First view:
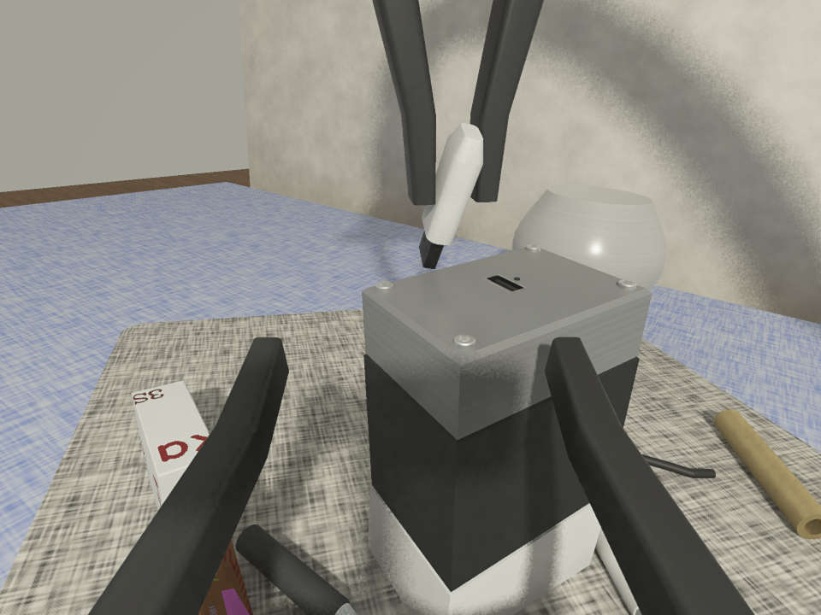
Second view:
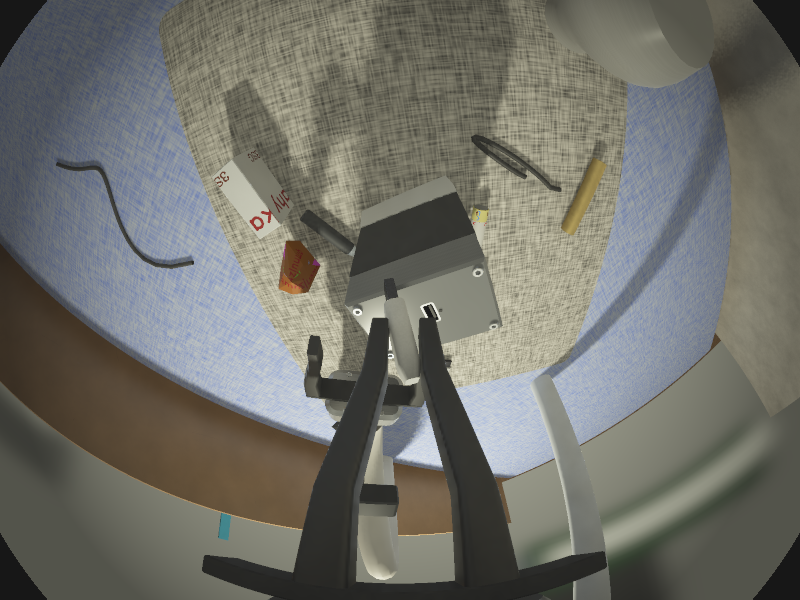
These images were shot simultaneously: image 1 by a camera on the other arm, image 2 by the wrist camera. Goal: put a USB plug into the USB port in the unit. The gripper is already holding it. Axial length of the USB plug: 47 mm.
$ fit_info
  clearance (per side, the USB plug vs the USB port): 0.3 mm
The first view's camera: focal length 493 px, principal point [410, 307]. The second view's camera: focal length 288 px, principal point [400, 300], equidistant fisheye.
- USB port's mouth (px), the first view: [504, 283]
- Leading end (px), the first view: [426, 258]
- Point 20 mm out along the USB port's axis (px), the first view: [509, 223]
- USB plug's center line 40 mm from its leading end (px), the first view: [463, 154]
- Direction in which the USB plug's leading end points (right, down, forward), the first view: [-0.25, 0.71, 0.66]
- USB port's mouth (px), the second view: [431, 313]
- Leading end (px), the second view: [388, 285]
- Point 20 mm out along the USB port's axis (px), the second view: [434, 342]
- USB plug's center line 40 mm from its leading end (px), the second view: [408, 364]
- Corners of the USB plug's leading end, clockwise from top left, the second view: [383, 278], [393, 277], [393, 291], [384, 292]
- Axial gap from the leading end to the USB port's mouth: 2.3 mm
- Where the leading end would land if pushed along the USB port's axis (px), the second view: [388, 282]
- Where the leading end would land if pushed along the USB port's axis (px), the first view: [426, 264]
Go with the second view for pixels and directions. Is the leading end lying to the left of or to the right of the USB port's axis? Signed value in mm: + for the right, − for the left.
-20.7
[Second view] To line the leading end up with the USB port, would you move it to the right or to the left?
Right
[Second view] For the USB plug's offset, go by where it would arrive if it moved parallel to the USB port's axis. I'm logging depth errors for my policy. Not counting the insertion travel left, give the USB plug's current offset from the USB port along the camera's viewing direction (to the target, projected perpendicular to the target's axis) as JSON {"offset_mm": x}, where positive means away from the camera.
{"offset_mm": -21.9}
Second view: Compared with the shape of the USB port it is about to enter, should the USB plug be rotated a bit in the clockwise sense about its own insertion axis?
No
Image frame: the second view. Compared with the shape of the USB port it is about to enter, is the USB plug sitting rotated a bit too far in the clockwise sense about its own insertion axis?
Yes
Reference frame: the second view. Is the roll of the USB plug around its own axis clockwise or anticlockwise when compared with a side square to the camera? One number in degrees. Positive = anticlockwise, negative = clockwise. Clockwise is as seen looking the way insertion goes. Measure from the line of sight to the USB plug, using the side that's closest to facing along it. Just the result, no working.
-7
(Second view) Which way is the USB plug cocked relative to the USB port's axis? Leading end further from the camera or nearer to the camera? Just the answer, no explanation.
Nearer
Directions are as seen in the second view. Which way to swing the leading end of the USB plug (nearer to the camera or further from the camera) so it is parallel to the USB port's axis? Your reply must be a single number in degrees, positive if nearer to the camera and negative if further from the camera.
-19
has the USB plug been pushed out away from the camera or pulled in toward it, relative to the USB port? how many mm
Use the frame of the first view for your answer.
pushed out away from the camera, 14.4 mm
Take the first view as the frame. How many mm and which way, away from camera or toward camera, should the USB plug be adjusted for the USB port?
14.4 mm toward the camera.
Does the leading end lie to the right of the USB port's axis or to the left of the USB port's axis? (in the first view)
Left
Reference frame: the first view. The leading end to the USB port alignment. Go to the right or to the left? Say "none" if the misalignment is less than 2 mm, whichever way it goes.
Right
